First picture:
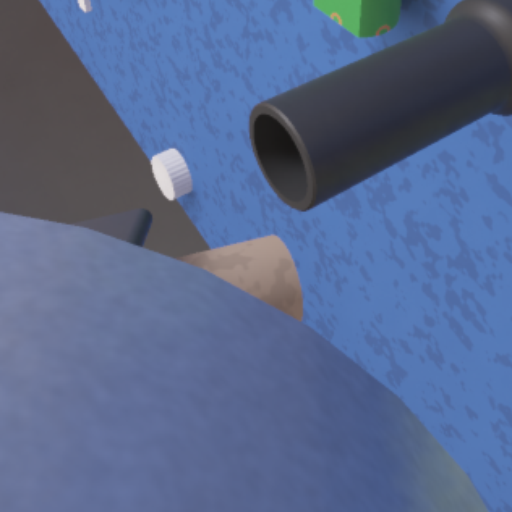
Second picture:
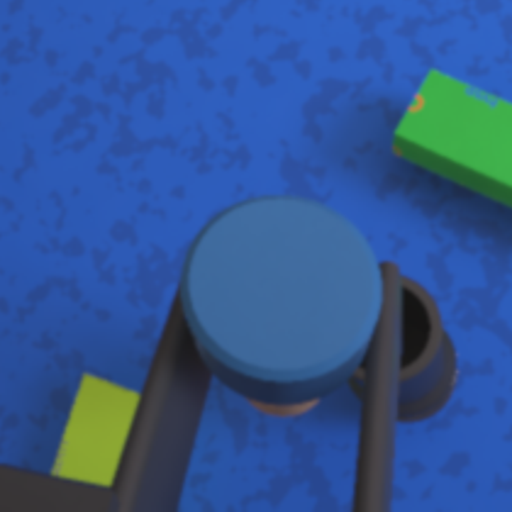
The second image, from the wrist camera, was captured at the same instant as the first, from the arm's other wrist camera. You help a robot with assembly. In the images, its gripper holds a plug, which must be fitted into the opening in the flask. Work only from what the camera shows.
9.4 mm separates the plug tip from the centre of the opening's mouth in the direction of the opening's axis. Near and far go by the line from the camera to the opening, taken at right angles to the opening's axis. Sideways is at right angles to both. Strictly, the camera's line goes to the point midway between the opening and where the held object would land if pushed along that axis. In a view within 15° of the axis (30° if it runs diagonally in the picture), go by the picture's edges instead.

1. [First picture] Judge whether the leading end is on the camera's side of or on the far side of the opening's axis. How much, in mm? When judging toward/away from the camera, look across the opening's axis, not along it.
2.0 mm to the camera's side

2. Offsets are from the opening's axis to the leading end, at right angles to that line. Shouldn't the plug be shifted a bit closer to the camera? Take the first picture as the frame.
No

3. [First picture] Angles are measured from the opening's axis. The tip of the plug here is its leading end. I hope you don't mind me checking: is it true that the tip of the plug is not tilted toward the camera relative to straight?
No

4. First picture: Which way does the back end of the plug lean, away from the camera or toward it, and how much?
Away from the camera, 2 degrees.

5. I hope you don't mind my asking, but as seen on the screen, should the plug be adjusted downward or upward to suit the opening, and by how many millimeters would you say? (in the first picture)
Upward, 16.7 mm

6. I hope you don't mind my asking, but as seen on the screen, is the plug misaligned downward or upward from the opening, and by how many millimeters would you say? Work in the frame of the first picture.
Downward, 16.7 mm
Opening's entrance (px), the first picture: (279, 158)
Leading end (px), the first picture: (283, 280)
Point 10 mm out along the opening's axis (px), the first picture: (225, 184)
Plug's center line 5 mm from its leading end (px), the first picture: (251, 290)
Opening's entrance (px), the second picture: (382, 327)
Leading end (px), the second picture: (281, 372)
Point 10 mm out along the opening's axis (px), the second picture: (377, 316)
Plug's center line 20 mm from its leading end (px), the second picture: (281, 339)
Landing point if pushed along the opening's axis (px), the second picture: (292, 379)
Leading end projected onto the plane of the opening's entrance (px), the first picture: (333, 251)
